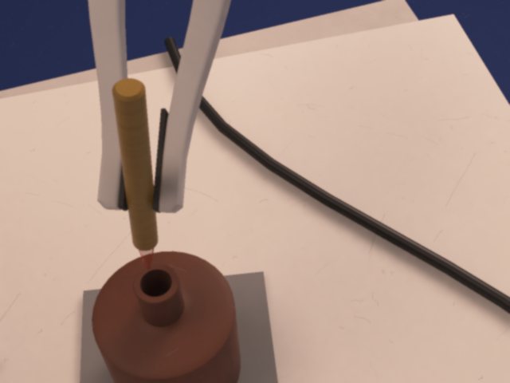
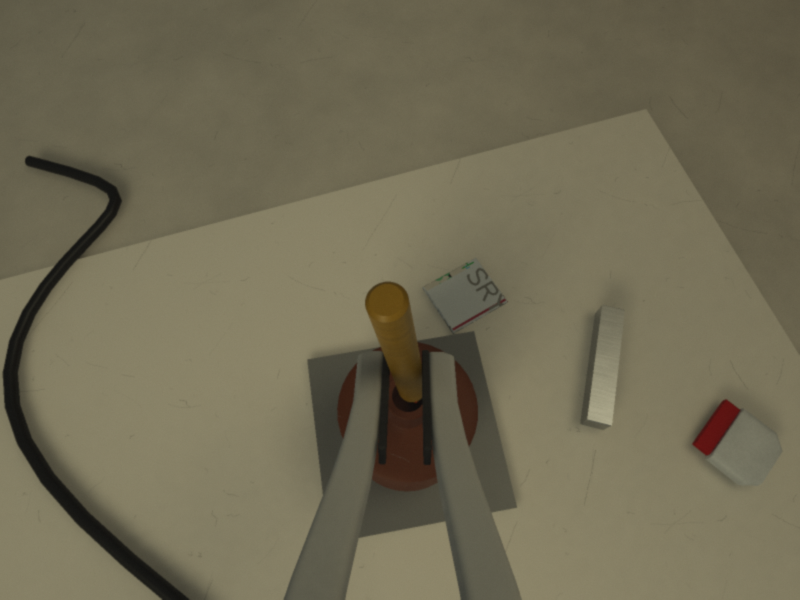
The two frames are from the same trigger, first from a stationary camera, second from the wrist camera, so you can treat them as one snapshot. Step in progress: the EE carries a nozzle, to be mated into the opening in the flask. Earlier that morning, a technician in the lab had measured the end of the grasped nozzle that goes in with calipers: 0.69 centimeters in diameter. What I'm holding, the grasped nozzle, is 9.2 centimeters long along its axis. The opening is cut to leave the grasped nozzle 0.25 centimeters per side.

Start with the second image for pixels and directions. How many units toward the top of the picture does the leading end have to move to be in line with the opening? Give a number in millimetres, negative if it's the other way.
3.0
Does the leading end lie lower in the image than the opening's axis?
yes
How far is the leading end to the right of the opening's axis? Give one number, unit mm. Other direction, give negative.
2.5
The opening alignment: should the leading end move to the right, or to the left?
left
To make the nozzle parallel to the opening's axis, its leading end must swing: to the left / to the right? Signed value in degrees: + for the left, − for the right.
5
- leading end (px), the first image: [148, 267]
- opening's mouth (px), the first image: [156, 282]
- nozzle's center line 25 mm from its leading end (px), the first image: [144, 229]
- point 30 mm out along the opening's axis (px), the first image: [143, 237]
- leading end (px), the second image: [415, 400]
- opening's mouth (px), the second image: [408, 395]
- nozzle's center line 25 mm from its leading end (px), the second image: [410, 383]
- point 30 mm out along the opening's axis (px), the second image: [409, 373]
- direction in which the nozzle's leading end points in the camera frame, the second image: [0.09, 0.39, 0.92]
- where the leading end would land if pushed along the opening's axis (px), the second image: [415, 404]
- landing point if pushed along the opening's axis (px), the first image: [150, 275]
